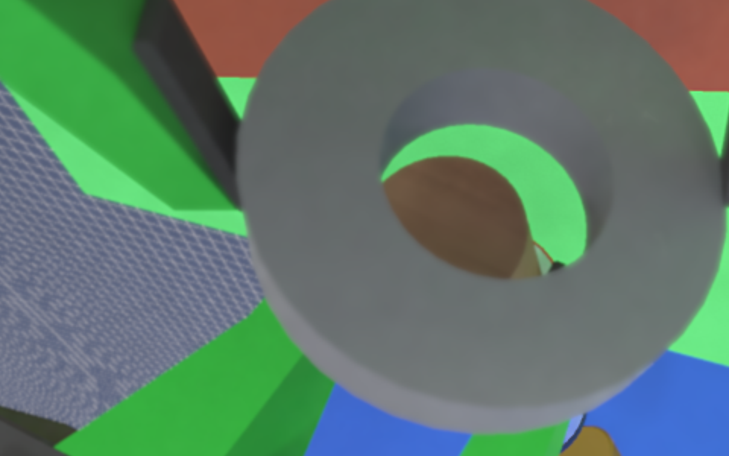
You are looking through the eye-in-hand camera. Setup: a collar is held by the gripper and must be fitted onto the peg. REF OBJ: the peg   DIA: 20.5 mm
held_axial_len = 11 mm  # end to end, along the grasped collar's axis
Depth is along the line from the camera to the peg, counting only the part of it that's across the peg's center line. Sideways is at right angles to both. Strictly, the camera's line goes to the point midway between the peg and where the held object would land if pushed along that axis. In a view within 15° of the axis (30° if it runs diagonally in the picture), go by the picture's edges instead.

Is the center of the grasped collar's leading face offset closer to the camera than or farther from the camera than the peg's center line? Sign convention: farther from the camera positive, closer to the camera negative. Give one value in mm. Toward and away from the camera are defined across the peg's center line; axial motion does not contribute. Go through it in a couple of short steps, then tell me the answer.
Leading end at (483,218), peg at (442,231)
Gap along the axis ≈ 9.5 mm
Pushed straight on, it lands at (496,251)
Its miss has a component of 38.2 px closer to the camera
Scale that way ≈ 7.65 px/mm
Offset = 38.2 / 7.65 = 5.0 mm
Final answer: -5.0
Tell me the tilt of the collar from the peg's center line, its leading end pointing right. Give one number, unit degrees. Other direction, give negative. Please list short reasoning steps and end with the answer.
Leading end at (483,218)
10 mm back along its center line: (499,174)
If it were straight, that would be at (468,176)
The difference has a component of 29.5 px right
At about 10.07 px/mm, that's 29.5 / 10.07 = 2.9 mm
Its rear end leans asin(2.9 / 10) = 17° that way, so its leading end points left
Final answer: -17
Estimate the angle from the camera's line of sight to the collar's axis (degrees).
27°
